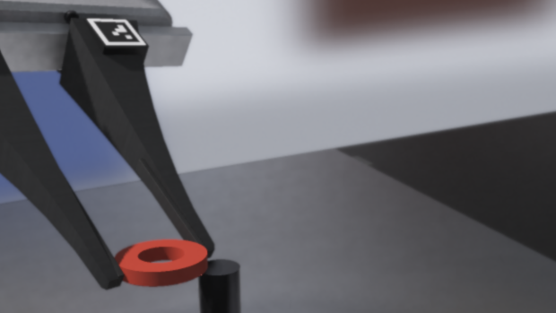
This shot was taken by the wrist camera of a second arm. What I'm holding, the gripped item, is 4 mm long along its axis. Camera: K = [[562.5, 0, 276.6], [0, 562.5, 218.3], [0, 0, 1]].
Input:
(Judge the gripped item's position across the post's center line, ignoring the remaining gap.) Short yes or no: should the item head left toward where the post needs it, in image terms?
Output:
No
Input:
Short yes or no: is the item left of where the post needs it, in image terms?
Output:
Yes
